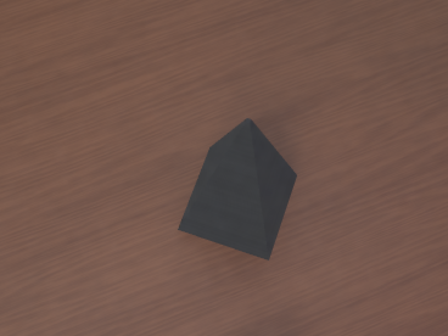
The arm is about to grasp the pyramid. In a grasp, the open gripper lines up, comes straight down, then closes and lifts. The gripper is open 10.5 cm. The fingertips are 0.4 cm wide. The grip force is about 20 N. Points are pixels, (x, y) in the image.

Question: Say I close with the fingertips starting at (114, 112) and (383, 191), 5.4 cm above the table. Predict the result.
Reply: It's held firmly, and lifts cleanly.
